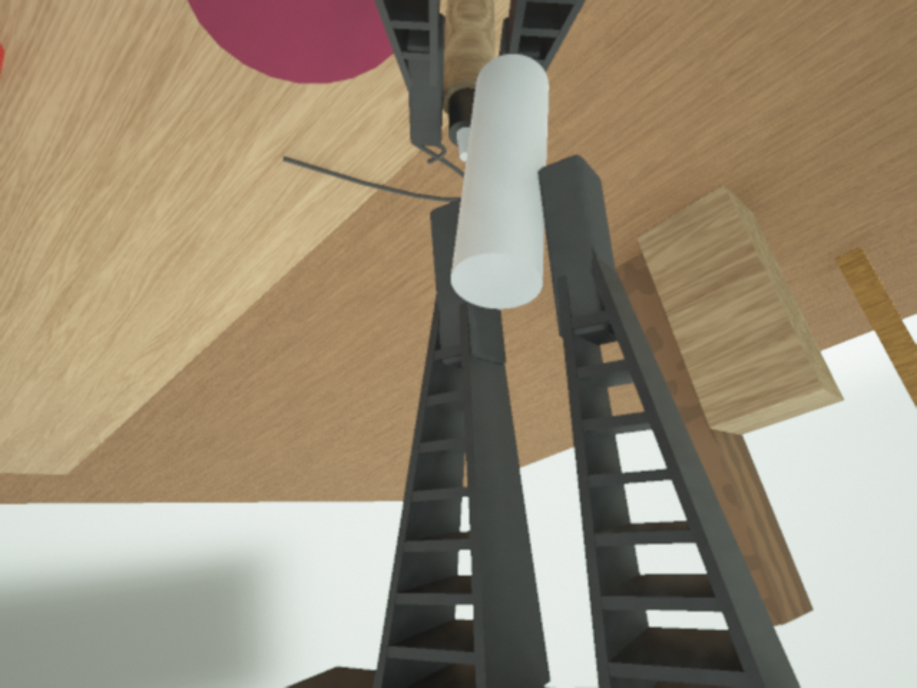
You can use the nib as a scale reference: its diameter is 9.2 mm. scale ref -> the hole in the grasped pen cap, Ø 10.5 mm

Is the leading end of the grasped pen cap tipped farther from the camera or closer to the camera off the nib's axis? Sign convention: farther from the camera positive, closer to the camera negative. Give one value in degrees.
5
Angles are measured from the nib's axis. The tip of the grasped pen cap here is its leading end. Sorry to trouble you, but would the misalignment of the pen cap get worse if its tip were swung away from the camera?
Yes
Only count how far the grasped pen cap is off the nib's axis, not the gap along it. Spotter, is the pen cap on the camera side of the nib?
Yes
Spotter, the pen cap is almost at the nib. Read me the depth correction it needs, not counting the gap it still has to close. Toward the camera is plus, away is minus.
-20 mm
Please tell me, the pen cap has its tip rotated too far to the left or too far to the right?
Too far to the right.
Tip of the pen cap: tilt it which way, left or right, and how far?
4° to the left
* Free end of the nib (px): (466, 156)
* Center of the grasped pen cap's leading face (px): (512, 86)
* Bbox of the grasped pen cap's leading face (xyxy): [476, 53, 548, 117]
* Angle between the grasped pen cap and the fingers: 20°
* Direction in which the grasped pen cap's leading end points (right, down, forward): [0.10, -0.85, 0.51]
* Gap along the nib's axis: 2 mm
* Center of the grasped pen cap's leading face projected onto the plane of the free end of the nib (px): (512, 80)
